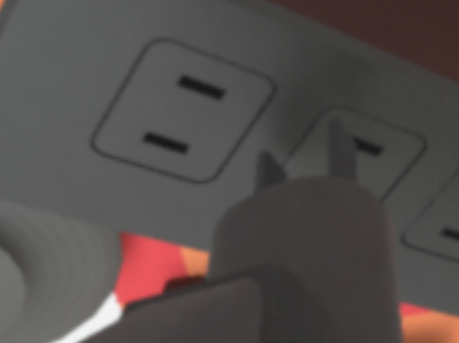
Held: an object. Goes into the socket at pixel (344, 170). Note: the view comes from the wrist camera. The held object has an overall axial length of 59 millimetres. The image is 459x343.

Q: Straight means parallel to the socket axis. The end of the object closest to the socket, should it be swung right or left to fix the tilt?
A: It should be swung left.

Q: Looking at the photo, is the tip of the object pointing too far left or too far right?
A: It's pointing too far right.

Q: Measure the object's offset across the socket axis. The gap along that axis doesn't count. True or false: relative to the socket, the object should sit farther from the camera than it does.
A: True

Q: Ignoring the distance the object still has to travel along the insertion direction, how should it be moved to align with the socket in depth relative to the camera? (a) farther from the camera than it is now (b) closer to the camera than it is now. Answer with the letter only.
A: a

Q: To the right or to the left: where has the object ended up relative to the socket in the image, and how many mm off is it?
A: To the left, 5.8 mm

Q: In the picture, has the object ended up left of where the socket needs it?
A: Yes

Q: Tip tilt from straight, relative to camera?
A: 2° away from the camera.

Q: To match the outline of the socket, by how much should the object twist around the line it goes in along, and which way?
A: Anticlockwise, 31°.

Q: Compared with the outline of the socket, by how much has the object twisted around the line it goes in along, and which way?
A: Clockwise, 31°.
